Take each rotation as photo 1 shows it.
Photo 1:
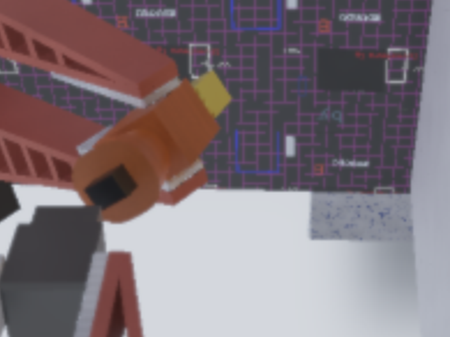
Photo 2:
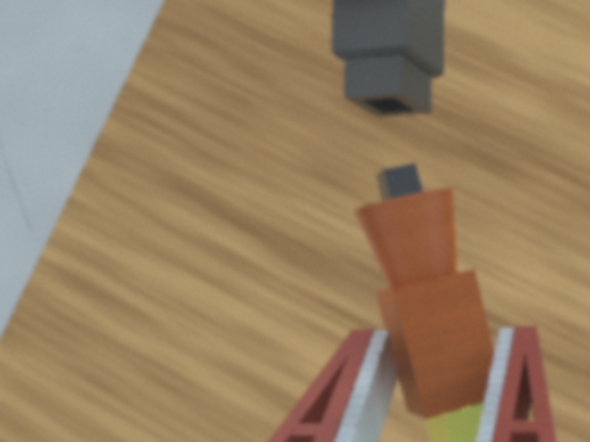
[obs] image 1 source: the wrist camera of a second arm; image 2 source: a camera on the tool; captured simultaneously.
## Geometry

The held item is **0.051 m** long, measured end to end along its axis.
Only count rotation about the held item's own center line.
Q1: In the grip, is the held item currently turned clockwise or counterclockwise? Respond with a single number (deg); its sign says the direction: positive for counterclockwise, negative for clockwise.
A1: +25
